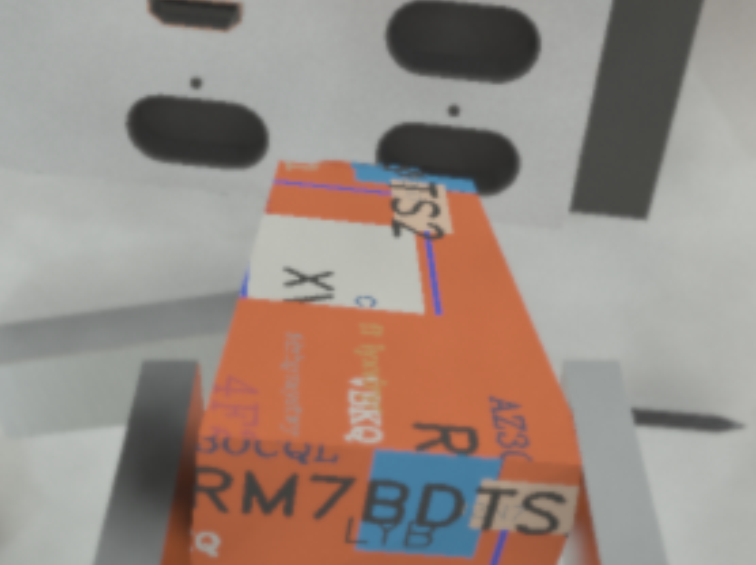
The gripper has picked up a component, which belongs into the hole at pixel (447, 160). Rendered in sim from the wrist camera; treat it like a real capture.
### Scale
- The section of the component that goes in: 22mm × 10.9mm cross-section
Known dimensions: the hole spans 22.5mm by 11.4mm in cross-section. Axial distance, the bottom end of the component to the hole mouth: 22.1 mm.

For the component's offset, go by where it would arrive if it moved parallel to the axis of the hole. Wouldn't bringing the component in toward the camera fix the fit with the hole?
No

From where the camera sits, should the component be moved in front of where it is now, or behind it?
behind

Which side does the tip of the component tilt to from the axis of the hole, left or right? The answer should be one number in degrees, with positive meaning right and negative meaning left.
-7

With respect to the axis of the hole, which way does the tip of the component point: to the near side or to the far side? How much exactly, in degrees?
near side, 1°

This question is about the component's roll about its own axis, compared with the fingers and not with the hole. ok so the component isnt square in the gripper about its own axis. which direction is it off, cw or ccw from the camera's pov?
cw

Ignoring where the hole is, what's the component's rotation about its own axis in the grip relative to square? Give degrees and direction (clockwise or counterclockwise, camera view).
8° clockwise

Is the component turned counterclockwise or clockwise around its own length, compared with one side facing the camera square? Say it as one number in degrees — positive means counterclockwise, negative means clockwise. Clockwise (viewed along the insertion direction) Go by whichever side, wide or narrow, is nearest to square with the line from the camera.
-10

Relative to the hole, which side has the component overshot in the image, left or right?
Left

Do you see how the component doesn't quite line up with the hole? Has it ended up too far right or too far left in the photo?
It's ended up too far left.

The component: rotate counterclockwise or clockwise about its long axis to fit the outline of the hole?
counterclockwise

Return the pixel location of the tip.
(366, 193)

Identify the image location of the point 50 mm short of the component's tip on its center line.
(377, 432)

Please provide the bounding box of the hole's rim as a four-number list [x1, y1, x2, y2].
[380, 126, 515, 193]

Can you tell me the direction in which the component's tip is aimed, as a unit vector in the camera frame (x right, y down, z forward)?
[-0.03, -0.65, 0.76]

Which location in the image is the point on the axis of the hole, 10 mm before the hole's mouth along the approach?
(445, 192)

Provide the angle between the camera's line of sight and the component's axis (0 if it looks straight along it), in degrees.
34°

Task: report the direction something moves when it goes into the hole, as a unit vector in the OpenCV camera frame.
[0.08, -0.63, 0.77]

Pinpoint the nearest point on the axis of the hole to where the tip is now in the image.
(441, 235)

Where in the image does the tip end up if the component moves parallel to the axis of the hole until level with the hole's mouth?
(379, 120)

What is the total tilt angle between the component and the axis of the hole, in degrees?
7°
